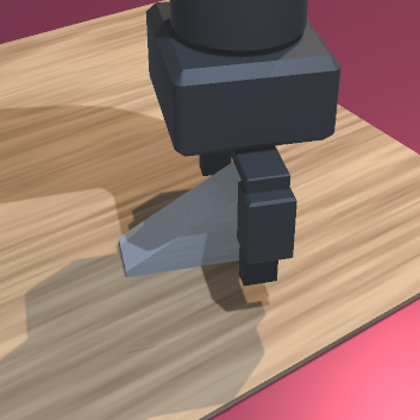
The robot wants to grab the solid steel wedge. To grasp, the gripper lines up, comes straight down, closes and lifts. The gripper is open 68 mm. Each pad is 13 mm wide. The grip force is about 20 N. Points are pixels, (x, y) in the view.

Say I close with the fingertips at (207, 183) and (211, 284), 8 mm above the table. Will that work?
Yes.
